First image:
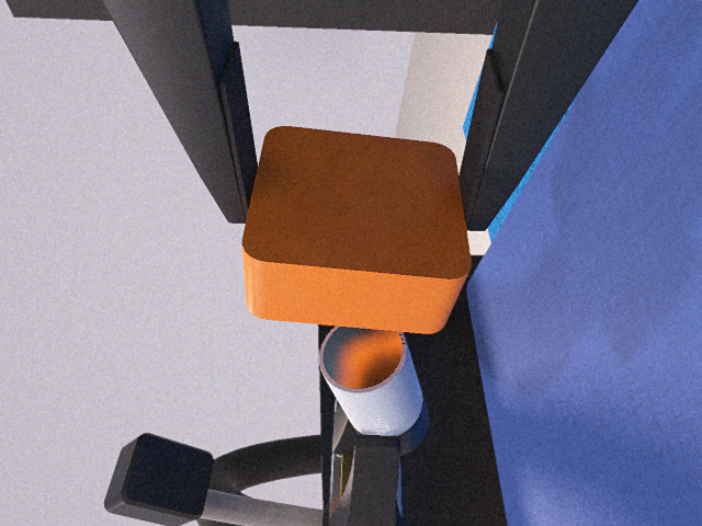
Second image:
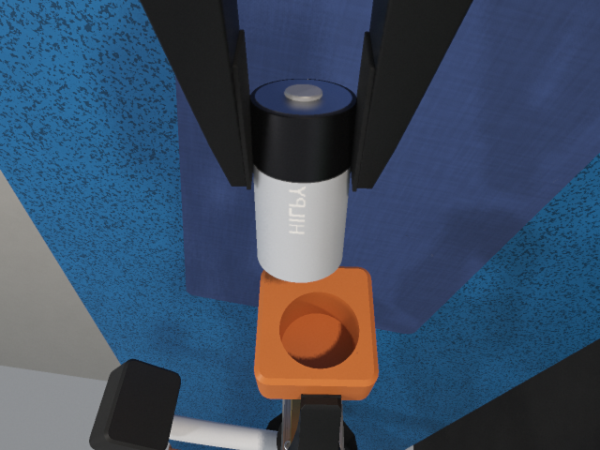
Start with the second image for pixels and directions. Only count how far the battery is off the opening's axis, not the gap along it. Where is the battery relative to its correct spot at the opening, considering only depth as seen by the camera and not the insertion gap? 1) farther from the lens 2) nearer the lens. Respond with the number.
1
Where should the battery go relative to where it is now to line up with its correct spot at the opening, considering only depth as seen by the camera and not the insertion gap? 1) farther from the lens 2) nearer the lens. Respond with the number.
2
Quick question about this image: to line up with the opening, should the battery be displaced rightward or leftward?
It should be displaced rightward.
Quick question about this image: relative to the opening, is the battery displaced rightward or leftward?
It's displaced leftward.
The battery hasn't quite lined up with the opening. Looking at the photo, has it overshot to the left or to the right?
It has overshot to the left.
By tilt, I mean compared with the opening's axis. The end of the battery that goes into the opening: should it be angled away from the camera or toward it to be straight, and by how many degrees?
Away from the camera, 20°
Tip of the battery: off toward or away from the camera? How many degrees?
Toward, 20°
